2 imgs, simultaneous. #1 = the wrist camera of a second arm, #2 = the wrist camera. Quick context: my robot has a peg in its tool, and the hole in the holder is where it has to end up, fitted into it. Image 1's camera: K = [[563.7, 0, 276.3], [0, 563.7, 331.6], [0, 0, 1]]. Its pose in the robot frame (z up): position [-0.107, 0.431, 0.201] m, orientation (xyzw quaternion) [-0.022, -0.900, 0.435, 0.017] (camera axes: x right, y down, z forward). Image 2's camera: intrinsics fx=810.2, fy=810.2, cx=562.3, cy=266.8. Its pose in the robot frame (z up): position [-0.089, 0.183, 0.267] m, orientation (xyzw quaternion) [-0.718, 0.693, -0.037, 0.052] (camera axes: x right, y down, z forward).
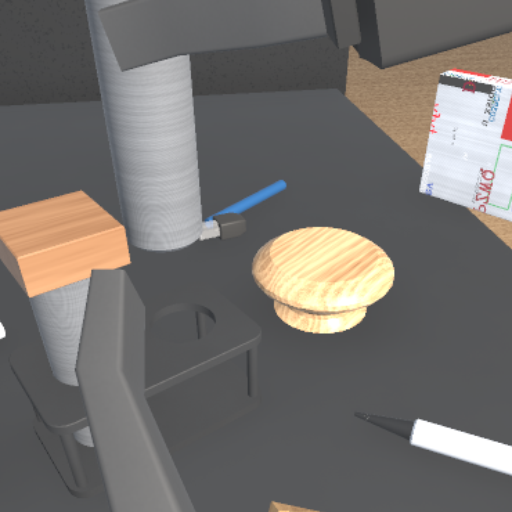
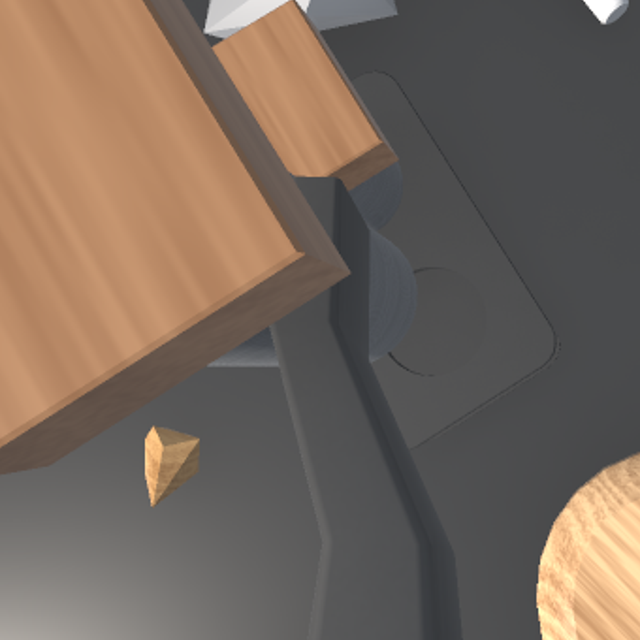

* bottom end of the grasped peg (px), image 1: (164, 235)
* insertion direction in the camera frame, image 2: [0.02, 0.13, 0.99]
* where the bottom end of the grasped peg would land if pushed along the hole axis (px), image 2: (400, 313)
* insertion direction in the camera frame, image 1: [-0.01, 0.78, 0.62]
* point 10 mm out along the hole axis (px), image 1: (180, 304)
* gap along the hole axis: 49.4 mm
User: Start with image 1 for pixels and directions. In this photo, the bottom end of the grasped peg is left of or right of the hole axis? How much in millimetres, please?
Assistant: left, 3.0 mm
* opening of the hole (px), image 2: (432, 321)
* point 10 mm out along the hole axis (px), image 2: (425, 318)
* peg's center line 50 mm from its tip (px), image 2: (261, 269)
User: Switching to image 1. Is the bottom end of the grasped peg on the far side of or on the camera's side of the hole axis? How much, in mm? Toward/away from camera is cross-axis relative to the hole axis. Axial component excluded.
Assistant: camera's side, 8.6 mm
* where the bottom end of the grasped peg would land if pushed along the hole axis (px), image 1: (177, 334)
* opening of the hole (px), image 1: (182, 322)
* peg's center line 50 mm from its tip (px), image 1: (148, 103)
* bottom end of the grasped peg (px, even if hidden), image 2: (350, 298)
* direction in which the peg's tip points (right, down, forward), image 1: [-0.01, 0.79, 0.62]
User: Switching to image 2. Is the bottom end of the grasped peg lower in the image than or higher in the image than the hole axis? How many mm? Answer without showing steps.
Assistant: higher, 2.0 mm
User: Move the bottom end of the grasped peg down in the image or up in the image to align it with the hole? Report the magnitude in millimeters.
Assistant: down, 2.0 mm
